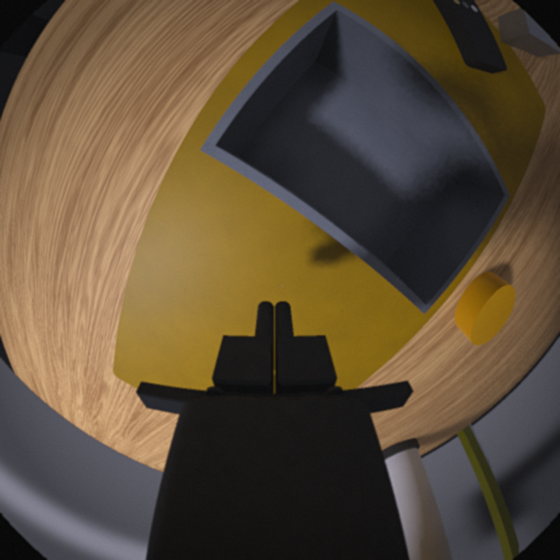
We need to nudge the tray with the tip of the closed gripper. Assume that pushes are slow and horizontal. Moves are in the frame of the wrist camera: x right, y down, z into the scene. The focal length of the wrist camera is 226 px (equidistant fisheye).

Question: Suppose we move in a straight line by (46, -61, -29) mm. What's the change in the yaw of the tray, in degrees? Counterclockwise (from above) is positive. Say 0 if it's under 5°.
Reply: 0
